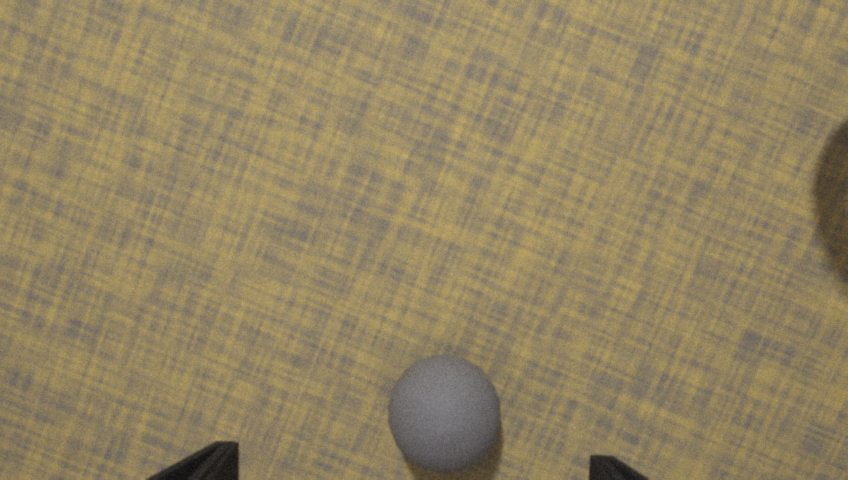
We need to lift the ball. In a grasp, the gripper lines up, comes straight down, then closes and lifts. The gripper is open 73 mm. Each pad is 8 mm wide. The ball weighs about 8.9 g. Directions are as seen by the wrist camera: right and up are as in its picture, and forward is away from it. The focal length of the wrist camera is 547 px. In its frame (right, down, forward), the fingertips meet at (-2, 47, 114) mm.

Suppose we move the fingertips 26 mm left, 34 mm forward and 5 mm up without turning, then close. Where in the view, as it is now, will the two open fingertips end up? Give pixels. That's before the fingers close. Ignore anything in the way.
(184, 390) and (453, 400)

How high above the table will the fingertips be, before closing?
15 mm

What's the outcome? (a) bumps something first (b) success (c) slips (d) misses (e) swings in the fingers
a
